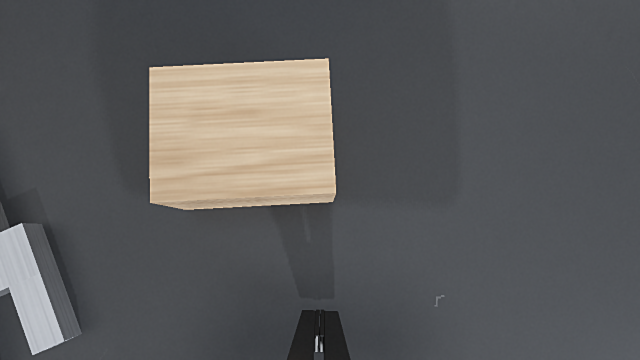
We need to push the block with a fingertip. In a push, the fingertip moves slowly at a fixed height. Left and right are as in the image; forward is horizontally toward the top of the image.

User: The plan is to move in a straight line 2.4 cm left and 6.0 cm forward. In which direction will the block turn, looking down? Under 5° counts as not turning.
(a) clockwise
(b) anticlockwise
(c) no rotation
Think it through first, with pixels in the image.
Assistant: The push goes from (319, 317) to (263, 171).
In the image, it goes mostly up.
The center of mass is at (250, 141). Projected to the push's height, it's at (254, 147).
The push's line passes through the center of mass.
Pushing up, through the center of mass, slides it with almost no turn.
Answer: c

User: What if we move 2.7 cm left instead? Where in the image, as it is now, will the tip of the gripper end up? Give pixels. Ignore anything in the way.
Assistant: (252, 317)

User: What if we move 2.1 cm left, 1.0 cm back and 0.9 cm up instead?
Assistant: (264, 347)

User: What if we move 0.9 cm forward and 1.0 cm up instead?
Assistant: (319, 298)

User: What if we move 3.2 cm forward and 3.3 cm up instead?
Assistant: (319, 237)

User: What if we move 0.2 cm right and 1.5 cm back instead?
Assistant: (324, 356)
